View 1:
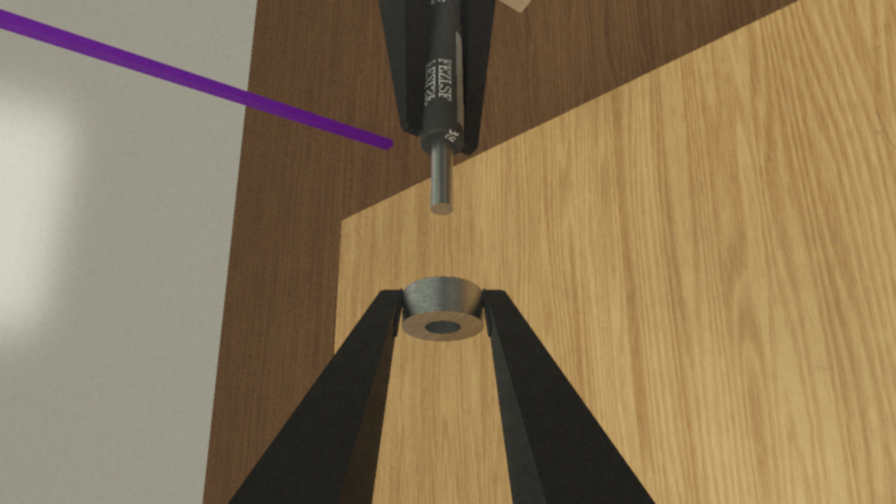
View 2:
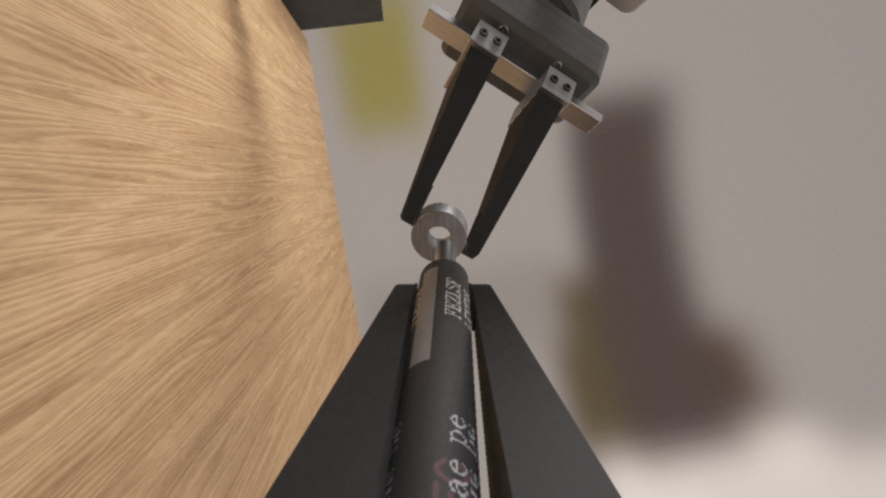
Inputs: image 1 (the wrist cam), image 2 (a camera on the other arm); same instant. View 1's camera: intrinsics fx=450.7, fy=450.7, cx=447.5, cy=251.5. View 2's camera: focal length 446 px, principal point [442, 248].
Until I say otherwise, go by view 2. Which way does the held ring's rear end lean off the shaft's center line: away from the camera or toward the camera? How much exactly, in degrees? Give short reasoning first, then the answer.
Leading end at [438, 237]
10 mm back along its center line: [440, 228]
If it were straight, that would be at [439, 230]
The difference has a component of 1.3 px toward the camera
At about 2.08 px/mm, that's 1.3 / 2.08 = 0.6 mm
Its rear end leans asin(0.6 / 10) = 3° that way, so its leading end points away from the camera
So: toward, 3°

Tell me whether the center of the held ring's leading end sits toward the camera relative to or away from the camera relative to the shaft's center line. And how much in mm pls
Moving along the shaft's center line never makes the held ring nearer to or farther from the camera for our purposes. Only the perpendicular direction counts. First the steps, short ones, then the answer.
View 2: leading end at [438, 237], shaft at [445, 249]
View 1: leading end at [442, 294], shaft at [441, 209]
Let g be the gap along the axis, d the offset away from view 2's camera, and s the offset to the right in view 2
s ≈ -3.2 mm
In view 2 it looks 4.7 mm out along the axis: 0.38 g - 0.93 d - 0.02 s = 4.7
In view 1 it looks 26.1 mm out along the axis: 0.85 g + 0.48 d - 0.23 s = 26.1
Solving: g = 26.5 mm, d = 5.9 mm
So: away, 5.9 mm
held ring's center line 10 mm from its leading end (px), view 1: [442, 324]
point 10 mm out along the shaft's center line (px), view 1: [441, 236]
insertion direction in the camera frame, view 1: [0.00, -0.89, 0.45]
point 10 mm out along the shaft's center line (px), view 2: [446, 239]
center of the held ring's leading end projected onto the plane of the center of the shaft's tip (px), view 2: [436, 262]
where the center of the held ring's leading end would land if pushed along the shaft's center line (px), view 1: [442, 219]

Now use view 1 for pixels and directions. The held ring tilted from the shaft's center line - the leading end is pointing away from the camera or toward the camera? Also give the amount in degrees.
away, 4°
